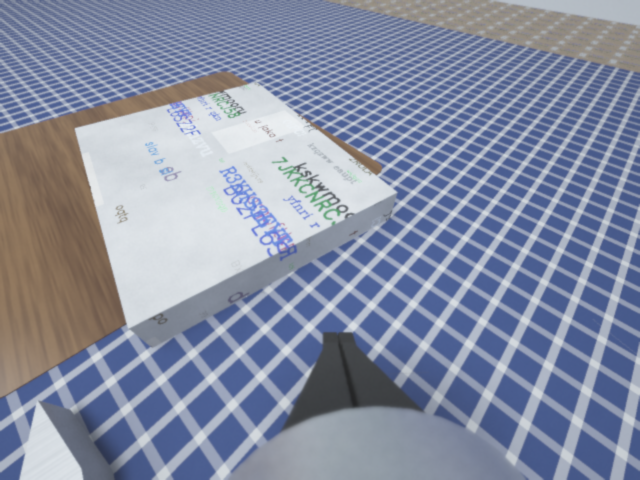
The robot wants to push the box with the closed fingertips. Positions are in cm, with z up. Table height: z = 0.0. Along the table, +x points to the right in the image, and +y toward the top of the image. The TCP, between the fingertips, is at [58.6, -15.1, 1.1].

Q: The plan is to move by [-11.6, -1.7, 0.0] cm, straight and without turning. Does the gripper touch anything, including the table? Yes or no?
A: Yes

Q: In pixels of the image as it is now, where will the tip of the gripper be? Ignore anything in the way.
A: [87, 386]

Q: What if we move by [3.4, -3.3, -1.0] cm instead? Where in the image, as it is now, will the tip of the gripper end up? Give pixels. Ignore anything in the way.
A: [415, 432]

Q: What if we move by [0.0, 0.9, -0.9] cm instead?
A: [336, 338]
